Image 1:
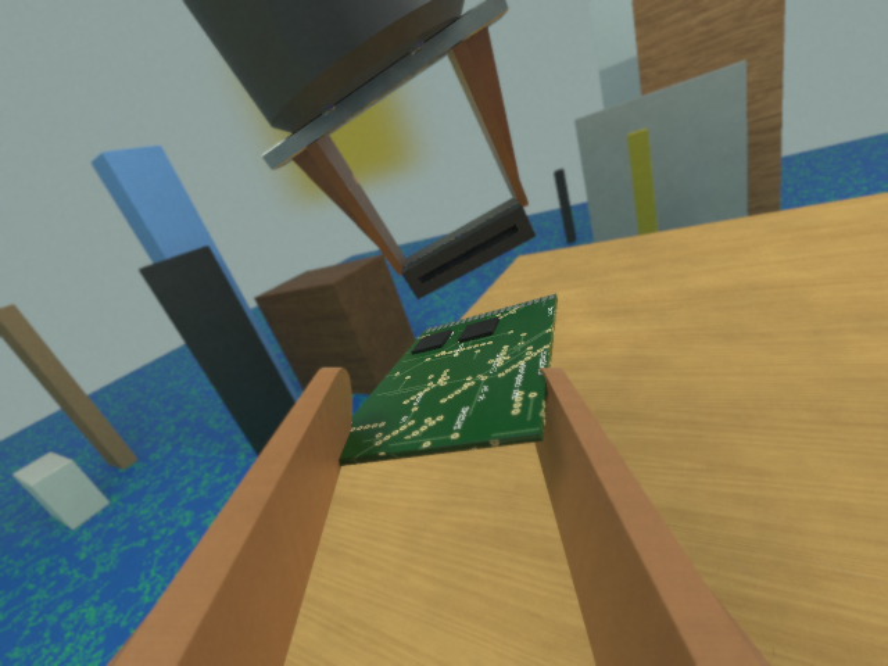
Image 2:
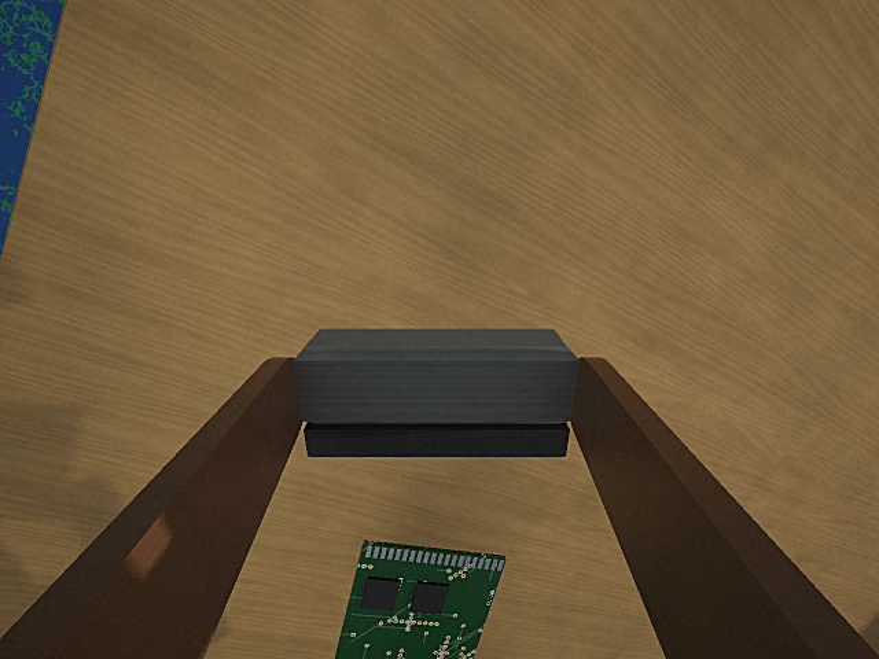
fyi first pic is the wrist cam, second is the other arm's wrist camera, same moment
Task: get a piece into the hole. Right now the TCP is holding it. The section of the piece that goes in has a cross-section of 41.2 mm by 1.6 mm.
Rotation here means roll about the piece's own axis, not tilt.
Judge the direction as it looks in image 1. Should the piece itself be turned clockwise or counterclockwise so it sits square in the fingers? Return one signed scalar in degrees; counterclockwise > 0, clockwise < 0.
-22
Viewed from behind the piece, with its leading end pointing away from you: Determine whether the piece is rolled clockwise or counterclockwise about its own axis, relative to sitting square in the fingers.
counterclockwise
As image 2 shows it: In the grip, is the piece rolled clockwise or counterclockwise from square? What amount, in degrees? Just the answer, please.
clockwise, 22°
